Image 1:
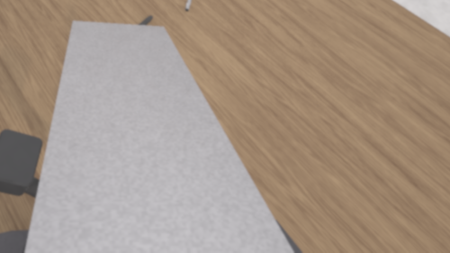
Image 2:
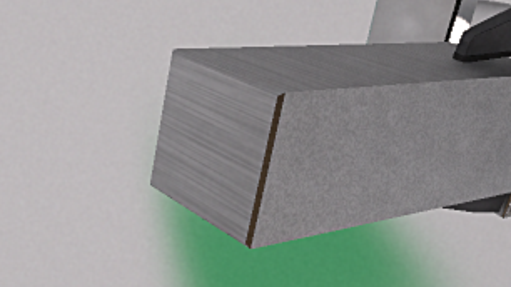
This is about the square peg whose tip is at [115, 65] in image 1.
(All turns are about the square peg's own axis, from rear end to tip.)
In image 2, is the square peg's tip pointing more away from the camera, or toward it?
Toward
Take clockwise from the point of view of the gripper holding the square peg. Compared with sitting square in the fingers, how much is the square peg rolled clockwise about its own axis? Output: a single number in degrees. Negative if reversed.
6.0
